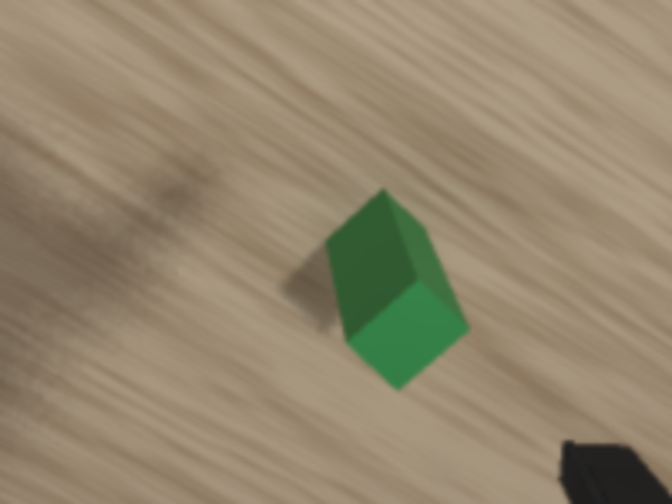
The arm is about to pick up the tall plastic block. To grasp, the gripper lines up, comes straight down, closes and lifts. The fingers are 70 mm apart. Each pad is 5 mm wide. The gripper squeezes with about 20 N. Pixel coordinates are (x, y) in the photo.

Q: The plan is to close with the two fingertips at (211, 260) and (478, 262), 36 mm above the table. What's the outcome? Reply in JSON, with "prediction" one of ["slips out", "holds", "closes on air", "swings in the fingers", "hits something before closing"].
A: {"prediction": "slips out"}
